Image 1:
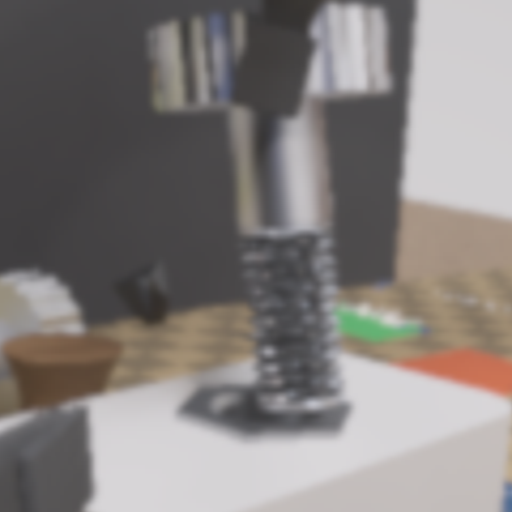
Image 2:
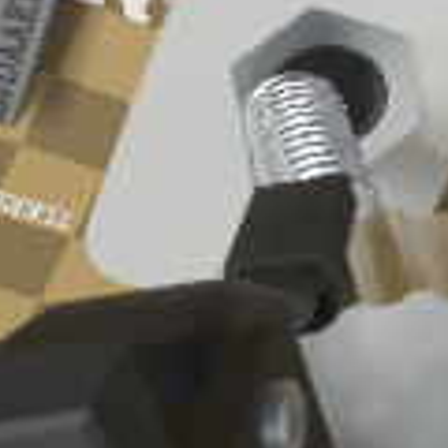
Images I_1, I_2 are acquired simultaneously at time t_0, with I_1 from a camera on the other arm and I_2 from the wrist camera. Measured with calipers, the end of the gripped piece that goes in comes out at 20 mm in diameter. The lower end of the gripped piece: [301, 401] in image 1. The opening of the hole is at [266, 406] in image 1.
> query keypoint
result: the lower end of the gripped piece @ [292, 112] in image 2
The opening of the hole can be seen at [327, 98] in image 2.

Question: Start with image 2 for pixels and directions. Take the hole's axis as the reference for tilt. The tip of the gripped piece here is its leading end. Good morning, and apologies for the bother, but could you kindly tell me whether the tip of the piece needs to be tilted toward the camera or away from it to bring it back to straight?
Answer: Away

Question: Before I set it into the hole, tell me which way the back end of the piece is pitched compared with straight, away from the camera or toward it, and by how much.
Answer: Away from the camera by 2°
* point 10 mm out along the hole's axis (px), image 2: [328, 124]

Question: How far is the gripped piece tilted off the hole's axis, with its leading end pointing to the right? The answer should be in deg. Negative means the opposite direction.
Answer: -10

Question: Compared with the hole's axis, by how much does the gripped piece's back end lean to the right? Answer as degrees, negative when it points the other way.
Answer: 10
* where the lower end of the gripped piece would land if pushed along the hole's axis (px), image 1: [300, 409]
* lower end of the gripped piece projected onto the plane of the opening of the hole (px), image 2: [292, 108]
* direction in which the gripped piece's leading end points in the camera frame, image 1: [0.08, 0.97, 0.22]

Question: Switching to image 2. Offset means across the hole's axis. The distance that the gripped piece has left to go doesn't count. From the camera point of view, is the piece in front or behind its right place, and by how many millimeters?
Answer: Behind, 2 mm

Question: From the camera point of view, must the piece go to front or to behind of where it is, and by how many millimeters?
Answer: To front, 2 mm
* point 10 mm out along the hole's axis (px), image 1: [269, 361]
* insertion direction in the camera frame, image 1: [-0.07, 0.95, 0.30]
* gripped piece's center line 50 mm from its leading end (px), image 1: [279, 164]
